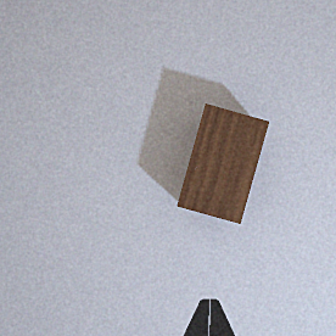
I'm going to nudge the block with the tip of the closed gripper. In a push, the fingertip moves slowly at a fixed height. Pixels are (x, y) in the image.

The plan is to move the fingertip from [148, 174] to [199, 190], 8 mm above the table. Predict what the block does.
It slides, and turns counterclockwise by about 25° (seen from above).
